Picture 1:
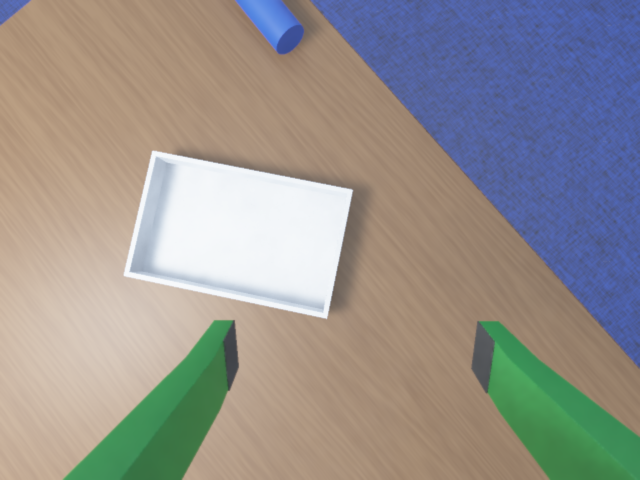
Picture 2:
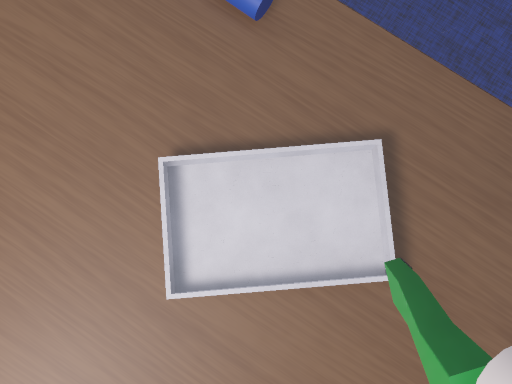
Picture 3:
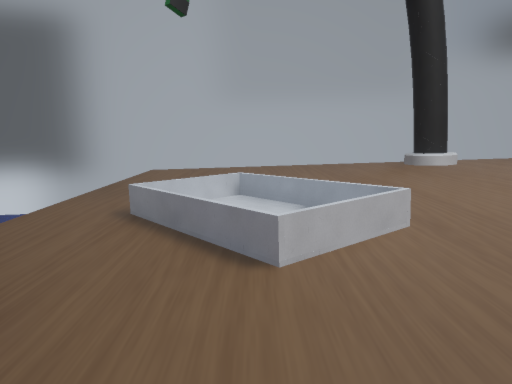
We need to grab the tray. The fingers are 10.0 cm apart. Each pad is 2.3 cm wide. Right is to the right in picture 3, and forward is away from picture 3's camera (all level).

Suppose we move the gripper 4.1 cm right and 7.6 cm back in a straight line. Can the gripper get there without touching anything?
Yes.
